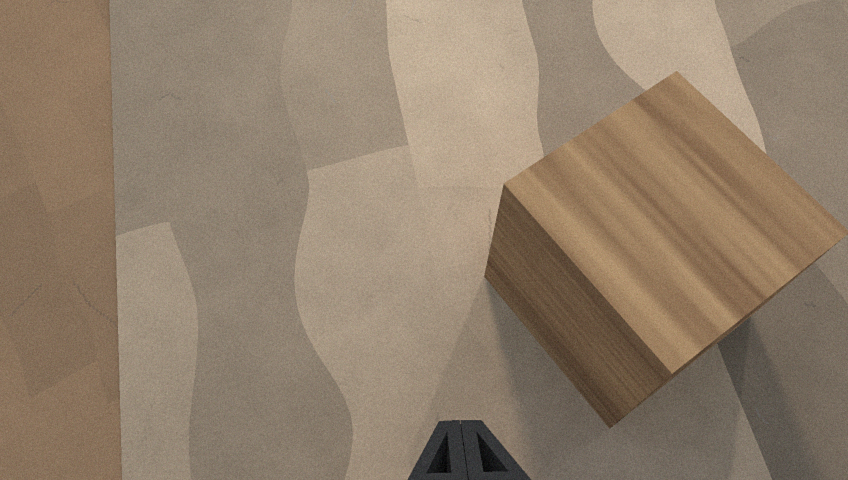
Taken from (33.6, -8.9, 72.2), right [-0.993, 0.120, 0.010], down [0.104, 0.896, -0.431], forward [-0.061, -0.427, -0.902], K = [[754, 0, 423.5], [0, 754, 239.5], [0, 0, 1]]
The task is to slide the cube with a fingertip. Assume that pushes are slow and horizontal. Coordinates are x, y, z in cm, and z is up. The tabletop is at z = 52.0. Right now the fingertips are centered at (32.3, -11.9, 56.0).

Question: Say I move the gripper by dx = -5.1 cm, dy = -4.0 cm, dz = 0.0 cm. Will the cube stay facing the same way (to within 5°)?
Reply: Yes

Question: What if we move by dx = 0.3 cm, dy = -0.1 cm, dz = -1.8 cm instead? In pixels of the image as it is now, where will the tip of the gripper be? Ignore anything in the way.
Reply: (444, 452)
